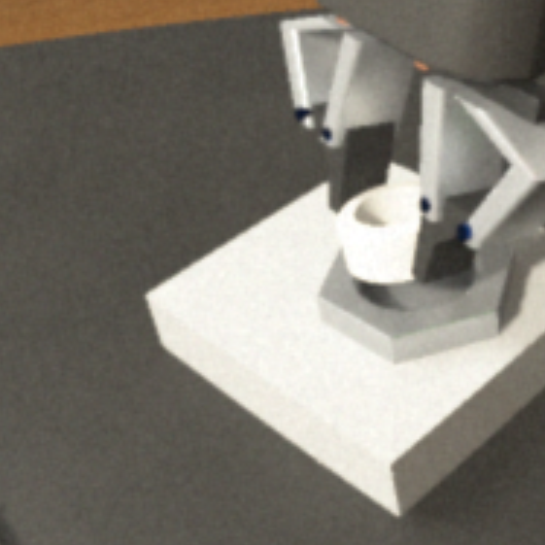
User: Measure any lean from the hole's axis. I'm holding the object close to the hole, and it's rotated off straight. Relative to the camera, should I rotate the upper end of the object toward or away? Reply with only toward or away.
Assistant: toward
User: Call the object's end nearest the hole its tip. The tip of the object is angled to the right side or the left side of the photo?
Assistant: It is angled to the right side.
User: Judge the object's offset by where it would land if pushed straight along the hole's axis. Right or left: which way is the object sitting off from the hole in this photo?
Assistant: left
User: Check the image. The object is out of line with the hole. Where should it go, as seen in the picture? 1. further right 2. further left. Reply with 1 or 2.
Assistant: 1
